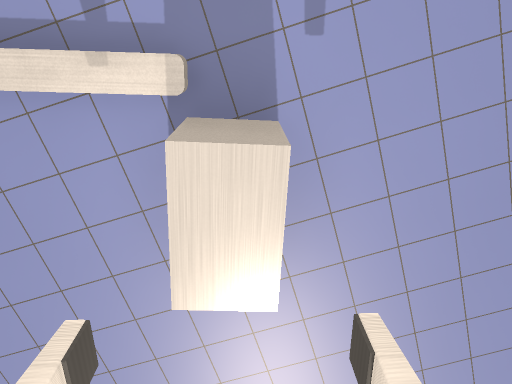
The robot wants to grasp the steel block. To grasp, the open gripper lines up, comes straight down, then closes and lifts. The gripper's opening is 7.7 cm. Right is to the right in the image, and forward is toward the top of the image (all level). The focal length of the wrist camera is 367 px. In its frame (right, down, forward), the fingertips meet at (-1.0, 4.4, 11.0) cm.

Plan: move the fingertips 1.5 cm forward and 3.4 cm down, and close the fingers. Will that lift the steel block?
Yes
